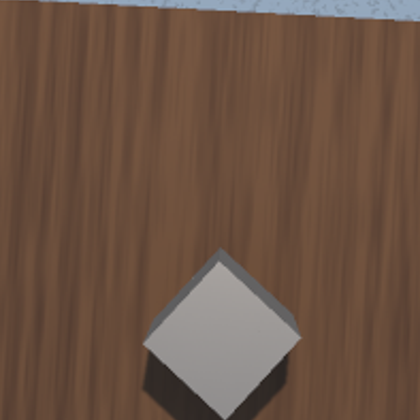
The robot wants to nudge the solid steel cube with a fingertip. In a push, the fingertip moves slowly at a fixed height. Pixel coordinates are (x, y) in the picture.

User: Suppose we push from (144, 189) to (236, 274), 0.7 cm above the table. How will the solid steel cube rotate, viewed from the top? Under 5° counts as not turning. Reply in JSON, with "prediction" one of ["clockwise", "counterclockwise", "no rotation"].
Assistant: {"prediction": "clockwise"}
